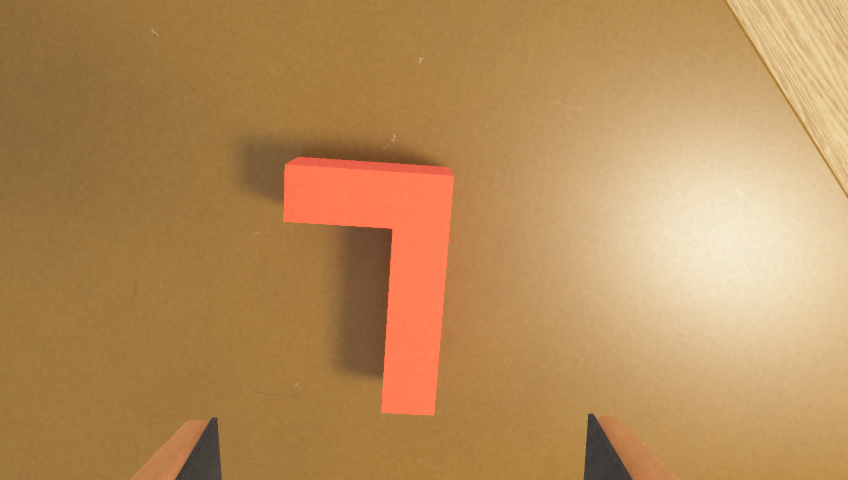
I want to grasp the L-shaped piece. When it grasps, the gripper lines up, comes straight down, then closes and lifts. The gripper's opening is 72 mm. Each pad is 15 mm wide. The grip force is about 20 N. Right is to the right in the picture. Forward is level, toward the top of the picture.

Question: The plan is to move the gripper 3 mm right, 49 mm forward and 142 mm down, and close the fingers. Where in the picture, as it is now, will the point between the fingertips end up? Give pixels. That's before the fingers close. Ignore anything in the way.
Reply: (411, 144)

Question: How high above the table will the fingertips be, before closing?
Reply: 7 mm

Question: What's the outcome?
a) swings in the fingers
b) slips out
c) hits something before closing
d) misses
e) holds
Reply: c

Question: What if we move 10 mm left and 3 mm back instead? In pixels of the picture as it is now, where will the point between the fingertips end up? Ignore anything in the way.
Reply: (356, 465)

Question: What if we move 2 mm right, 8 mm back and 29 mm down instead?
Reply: (413, 415)
